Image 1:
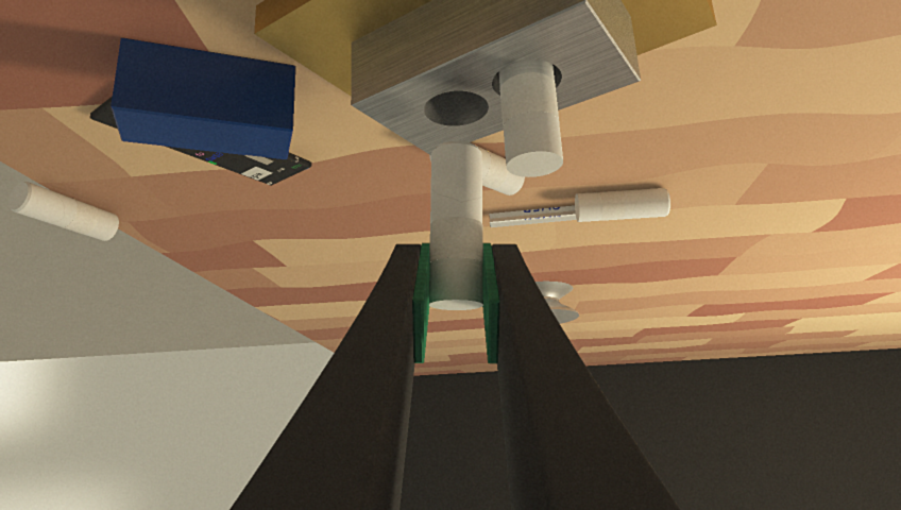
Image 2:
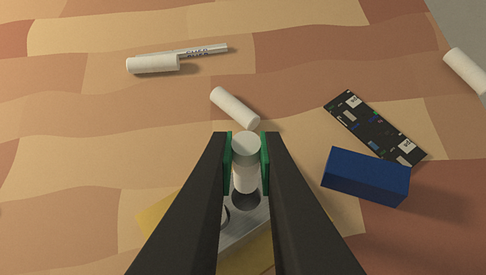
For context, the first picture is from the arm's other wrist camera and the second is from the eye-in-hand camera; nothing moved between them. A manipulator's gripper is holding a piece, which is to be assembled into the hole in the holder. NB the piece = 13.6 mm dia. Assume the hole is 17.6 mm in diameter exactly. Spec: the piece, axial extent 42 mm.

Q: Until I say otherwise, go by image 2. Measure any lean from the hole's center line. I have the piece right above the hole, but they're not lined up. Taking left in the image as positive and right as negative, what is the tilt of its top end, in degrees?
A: -3°

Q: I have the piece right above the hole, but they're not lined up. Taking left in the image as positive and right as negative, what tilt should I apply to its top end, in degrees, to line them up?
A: 3°

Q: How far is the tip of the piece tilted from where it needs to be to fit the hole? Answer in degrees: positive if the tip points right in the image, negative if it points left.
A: -3°

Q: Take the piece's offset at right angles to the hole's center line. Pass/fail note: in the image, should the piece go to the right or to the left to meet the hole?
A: To the left

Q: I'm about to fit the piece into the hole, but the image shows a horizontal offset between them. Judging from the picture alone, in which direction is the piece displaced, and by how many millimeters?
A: Right, 1 mm.

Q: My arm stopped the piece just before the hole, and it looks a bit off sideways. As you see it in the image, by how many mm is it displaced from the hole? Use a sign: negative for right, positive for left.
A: -1 mm

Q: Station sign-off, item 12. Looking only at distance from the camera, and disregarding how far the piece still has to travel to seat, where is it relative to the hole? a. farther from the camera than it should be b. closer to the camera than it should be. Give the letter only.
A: a

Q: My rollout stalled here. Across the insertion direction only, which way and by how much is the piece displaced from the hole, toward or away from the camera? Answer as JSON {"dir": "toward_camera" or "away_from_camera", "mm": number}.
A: {"dir": "away_from_camera", "mm": 4}

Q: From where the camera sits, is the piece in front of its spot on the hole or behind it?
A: behind

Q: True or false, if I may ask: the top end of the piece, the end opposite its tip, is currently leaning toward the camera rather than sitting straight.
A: False

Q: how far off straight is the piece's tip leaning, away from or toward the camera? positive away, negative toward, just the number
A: -2°

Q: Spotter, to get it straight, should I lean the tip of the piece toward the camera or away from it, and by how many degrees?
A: Away from the camera, 2°
